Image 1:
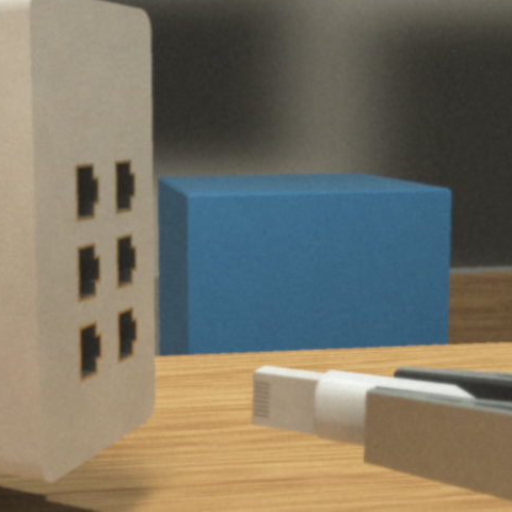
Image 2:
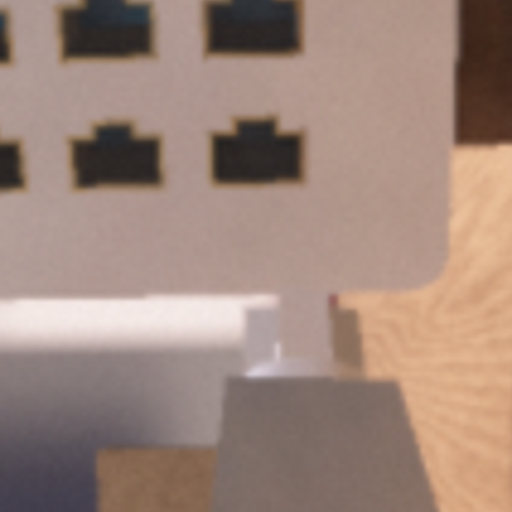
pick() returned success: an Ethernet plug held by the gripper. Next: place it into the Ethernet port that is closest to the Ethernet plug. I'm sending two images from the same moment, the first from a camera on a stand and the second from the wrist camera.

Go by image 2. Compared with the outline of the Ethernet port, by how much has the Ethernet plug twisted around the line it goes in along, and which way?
Clockwise, 3°.
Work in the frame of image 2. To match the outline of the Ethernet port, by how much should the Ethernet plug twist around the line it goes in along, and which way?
Anticlockwise, 3°.
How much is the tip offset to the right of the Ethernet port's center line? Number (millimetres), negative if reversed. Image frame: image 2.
5
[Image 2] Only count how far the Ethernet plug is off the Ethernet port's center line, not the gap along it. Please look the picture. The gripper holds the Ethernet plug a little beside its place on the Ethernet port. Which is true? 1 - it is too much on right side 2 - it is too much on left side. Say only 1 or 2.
1
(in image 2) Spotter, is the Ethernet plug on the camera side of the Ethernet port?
No
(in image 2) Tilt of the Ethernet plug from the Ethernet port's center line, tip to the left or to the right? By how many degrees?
0°
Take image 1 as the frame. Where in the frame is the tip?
(258, 394)
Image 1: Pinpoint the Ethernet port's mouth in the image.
(88, 351)
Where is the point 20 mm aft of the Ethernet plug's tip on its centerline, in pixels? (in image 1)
(347, 407)
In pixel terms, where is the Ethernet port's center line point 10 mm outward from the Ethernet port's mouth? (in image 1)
(124, 355)
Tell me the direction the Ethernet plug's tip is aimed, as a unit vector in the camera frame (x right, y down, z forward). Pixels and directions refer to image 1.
[-0.88, -0.04, 0.47]
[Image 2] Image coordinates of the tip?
(300, 332)
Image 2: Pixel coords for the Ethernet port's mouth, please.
(256, 159)
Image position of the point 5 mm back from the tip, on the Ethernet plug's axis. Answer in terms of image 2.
(301, 359)
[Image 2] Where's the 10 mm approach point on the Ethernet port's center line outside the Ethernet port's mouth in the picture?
(256, 188)
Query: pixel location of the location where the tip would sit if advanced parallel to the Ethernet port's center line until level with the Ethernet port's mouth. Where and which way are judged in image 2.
(292, 168)
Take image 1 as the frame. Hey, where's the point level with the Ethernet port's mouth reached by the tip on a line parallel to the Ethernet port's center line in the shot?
(85, 372)
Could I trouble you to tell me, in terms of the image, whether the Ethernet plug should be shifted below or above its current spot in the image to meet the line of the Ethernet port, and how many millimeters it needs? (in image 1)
Above, 5 mm
